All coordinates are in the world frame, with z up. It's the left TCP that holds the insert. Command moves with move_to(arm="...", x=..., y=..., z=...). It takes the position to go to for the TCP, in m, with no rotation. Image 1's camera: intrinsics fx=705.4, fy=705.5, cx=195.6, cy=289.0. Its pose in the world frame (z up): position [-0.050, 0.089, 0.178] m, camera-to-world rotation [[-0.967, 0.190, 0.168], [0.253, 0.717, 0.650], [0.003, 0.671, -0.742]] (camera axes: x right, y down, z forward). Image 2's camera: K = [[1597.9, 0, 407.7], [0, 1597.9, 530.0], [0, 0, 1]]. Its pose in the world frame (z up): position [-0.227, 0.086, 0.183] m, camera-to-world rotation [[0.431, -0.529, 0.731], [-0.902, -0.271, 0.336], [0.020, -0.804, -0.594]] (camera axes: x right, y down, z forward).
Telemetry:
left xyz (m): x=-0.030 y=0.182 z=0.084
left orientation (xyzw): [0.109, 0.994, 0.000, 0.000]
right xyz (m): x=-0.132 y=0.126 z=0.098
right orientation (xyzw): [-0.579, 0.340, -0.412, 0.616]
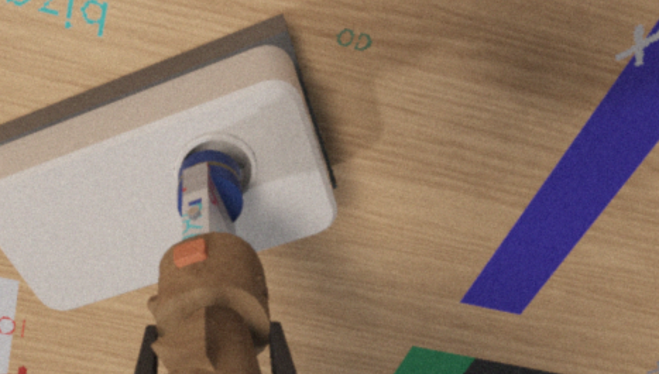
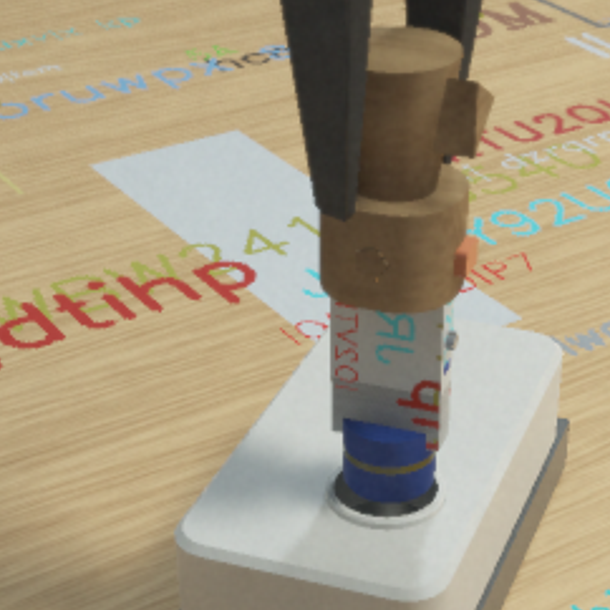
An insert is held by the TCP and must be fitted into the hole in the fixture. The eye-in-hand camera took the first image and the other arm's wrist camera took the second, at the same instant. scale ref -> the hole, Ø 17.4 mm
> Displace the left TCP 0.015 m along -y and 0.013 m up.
move_to(arm="left", x=-0.030, y=0.167, z=0.097)

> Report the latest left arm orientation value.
[0.109, 0.994, 0.000, 0.000]

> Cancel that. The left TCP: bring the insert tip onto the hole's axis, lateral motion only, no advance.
move_to(arm="left", x=-0.032, y=0.182, z=0.084)
